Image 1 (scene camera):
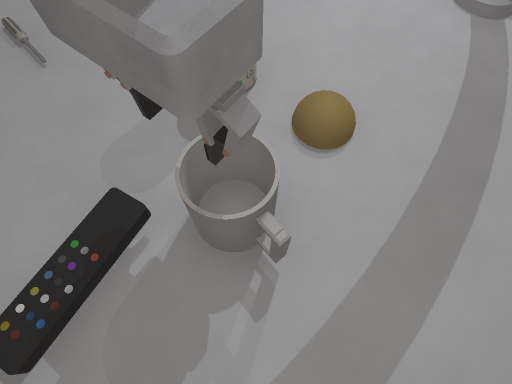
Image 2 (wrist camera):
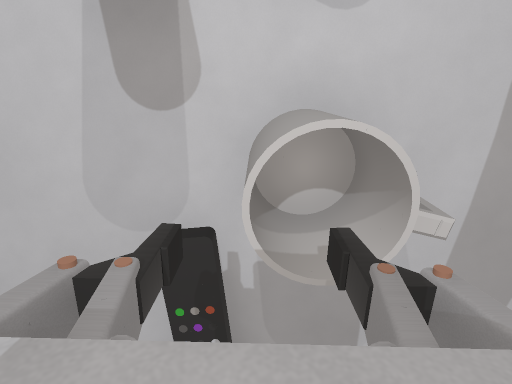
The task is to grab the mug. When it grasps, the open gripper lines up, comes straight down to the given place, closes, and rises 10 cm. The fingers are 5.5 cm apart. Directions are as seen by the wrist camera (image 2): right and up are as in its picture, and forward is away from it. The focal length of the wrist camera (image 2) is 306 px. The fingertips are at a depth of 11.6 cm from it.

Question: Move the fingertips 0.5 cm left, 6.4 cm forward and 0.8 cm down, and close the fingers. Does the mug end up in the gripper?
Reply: No

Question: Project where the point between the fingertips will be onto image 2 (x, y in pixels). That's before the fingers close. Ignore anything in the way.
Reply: (246, 238)

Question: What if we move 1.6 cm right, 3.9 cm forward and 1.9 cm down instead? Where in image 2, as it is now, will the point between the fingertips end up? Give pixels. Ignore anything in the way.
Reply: (287, 267)

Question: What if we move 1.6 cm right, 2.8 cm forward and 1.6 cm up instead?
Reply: (288, 198)

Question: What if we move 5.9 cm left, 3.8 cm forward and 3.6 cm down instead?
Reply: (137, 301)

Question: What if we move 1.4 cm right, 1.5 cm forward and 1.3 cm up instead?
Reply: (287, 206)

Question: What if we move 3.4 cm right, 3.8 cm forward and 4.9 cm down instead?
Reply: (322, 326)

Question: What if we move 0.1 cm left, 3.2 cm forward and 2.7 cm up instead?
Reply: (253, 176)

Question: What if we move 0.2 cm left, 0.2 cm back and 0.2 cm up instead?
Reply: (250, 237)

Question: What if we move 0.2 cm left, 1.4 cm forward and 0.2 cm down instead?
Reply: (251, 242)
